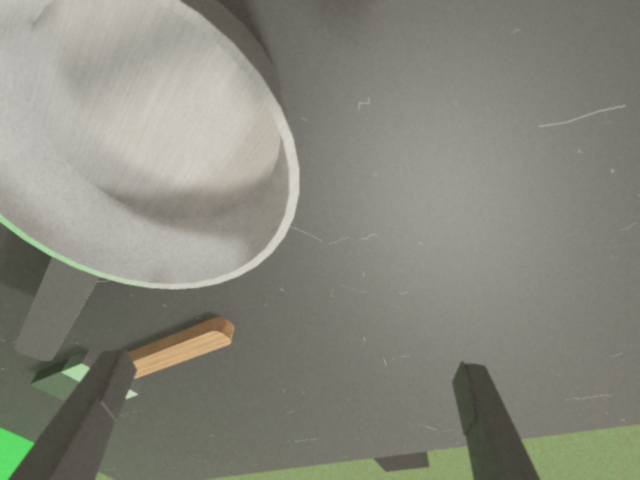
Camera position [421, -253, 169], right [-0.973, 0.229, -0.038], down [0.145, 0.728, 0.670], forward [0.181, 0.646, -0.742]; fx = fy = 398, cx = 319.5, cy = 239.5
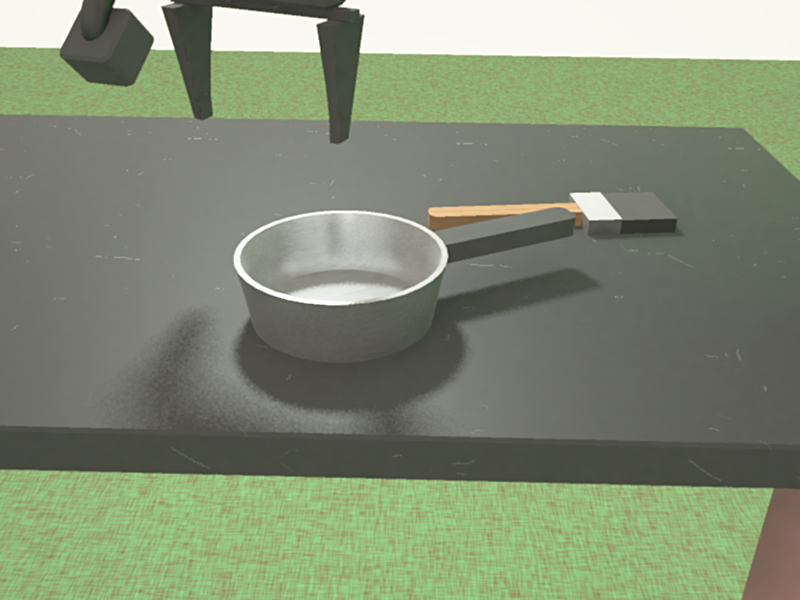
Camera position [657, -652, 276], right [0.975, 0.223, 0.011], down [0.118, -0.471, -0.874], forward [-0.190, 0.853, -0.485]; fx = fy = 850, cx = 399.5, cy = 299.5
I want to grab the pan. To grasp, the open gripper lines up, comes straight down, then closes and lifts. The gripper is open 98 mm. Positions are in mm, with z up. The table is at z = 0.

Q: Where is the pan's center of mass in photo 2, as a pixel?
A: [354, 289]
